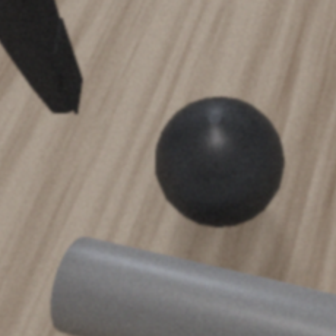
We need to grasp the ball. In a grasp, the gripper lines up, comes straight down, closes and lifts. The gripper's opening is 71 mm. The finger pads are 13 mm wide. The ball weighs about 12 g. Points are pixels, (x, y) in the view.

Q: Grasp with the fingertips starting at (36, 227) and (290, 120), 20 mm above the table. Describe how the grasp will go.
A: It's held firmly, and lifts cleanly.
